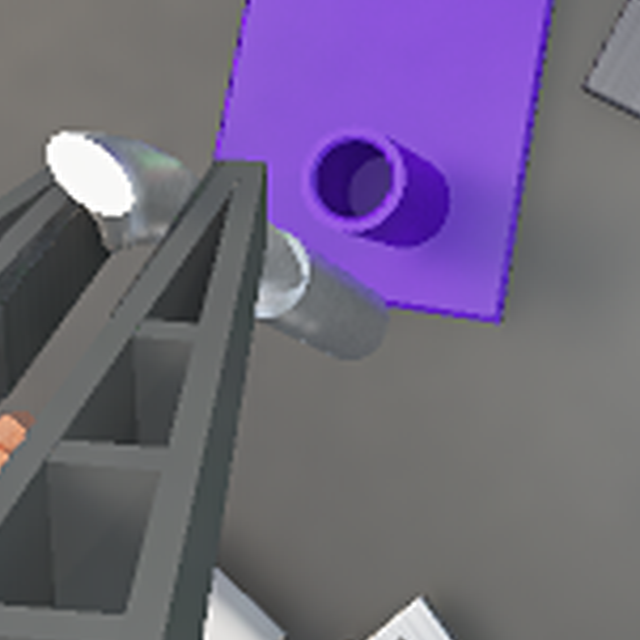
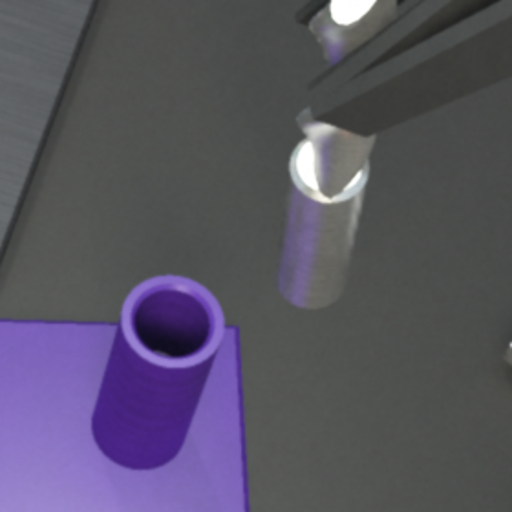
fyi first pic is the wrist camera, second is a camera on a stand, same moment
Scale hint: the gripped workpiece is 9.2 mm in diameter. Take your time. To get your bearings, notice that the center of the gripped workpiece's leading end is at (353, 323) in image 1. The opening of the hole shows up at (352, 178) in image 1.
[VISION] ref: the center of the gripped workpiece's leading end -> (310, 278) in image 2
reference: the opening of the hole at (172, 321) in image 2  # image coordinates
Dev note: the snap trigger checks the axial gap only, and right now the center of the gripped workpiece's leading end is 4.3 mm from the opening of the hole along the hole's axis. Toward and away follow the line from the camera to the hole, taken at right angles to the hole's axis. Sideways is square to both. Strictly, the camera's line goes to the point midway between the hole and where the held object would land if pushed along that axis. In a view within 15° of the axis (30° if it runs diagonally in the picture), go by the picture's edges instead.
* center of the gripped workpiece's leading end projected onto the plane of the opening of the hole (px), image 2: (304, 293)
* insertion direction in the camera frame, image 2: [-0.01, 0.45, 0.89]
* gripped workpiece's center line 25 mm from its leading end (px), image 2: (324, 197)
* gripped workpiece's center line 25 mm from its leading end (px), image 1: (291, 287)
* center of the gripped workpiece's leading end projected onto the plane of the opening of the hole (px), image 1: (361, 323)

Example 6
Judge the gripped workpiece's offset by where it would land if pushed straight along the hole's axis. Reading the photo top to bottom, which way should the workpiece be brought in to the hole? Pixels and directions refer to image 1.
Toward the top

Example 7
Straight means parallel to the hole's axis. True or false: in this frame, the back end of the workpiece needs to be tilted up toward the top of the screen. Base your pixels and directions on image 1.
False

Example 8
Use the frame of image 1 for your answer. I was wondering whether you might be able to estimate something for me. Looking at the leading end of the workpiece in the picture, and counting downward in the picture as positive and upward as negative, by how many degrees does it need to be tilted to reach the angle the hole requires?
-8°

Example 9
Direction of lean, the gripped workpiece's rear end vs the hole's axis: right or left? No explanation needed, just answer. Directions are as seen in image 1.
left

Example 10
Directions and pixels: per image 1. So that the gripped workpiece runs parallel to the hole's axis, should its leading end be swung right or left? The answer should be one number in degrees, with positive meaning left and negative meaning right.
3
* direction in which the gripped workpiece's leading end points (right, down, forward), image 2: [0.12, 0.39, 0.91]
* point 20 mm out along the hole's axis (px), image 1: (312, 161)

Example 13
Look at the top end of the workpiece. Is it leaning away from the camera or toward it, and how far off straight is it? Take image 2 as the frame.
Toward the camera, 6 degrees

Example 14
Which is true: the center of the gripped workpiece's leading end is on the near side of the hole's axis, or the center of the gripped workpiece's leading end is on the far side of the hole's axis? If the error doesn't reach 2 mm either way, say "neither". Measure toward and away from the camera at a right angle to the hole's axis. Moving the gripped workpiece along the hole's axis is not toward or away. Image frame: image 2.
far side

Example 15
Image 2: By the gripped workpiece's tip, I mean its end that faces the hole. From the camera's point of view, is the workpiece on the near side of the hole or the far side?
The far side.

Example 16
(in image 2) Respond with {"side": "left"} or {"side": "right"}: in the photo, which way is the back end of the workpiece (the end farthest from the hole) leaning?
{"side": "left"}
